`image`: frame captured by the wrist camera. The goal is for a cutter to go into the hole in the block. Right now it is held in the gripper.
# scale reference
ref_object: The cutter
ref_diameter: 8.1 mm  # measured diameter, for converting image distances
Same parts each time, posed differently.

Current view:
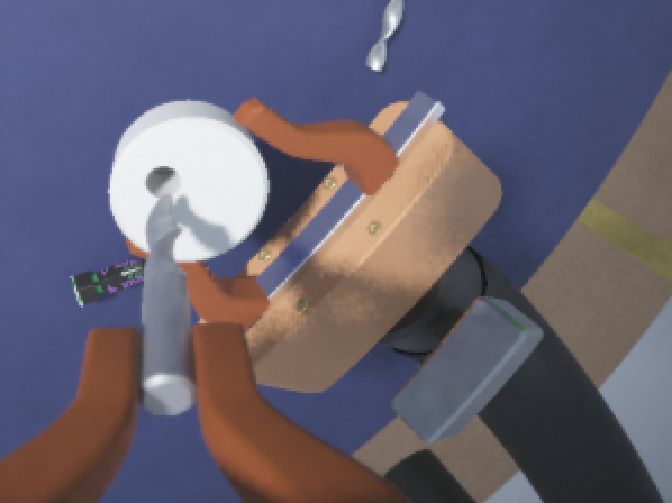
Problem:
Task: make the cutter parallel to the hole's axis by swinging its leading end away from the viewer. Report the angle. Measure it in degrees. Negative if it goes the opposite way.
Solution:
0

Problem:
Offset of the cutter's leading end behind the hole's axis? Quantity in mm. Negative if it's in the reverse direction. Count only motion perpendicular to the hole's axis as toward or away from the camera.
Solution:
4

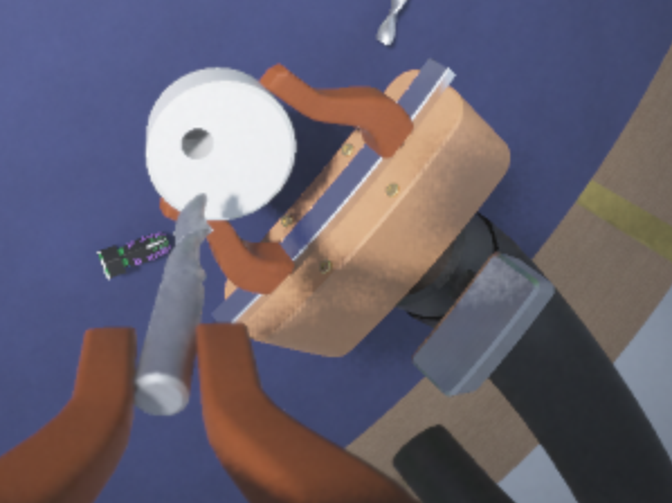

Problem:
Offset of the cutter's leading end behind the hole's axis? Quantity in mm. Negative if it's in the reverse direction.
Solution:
9

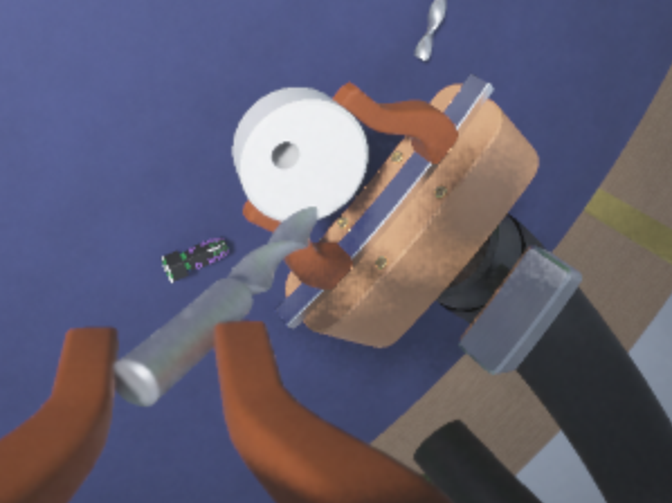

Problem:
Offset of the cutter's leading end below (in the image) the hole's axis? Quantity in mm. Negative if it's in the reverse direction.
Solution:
1
